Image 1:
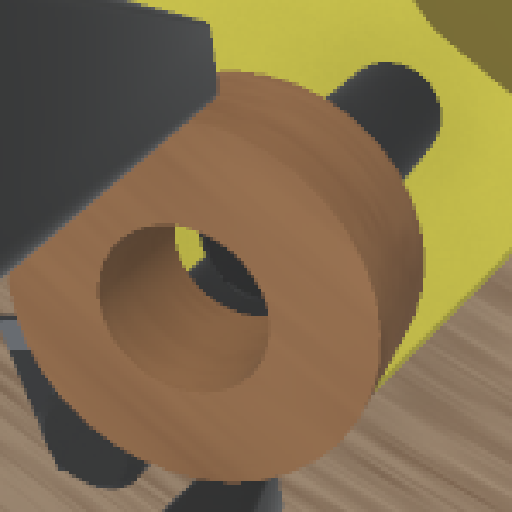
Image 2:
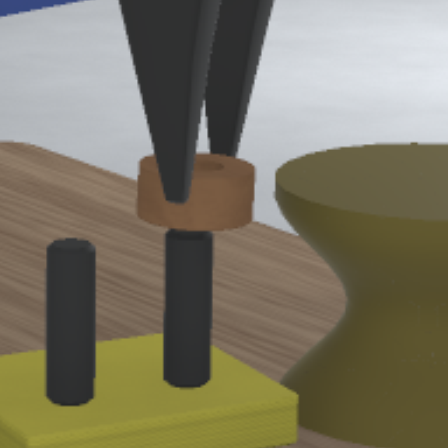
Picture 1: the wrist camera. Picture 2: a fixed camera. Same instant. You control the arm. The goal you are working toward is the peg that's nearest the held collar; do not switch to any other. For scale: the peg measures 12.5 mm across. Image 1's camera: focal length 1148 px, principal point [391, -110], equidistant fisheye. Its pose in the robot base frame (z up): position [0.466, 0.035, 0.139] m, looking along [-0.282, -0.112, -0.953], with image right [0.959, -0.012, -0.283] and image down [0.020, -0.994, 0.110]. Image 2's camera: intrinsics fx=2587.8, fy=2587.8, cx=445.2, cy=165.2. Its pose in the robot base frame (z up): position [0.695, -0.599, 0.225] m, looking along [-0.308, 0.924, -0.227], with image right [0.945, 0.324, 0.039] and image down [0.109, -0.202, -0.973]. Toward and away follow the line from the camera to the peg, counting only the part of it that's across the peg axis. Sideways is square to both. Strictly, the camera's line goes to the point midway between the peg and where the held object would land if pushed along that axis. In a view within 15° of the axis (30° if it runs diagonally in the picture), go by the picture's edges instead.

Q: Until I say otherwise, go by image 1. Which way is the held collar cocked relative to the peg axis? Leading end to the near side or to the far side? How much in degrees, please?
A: Far side, 2°

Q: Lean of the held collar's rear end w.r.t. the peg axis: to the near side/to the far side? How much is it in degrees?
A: Near side, 2°

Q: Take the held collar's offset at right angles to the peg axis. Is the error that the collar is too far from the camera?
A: No

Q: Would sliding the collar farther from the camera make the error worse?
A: No
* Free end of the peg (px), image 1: [257, 246]
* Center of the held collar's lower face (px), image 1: [249, 243]
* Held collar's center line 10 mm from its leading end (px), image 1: [201, 291]
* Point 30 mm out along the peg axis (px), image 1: [79, 419]
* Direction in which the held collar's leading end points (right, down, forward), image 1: [0.25, -0.09, 0.96]
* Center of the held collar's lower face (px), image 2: [194, 216]
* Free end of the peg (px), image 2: [189, 229]
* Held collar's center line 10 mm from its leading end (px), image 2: [196, 179]
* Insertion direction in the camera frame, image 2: [-0.04, 0.97, 0.23]
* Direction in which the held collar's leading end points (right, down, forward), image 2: [-0.08, 0.97, 0.22]
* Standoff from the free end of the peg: 3.1 mm
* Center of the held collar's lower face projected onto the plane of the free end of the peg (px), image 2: [194, 228]
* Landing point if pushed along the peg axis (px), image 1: [263, 229]
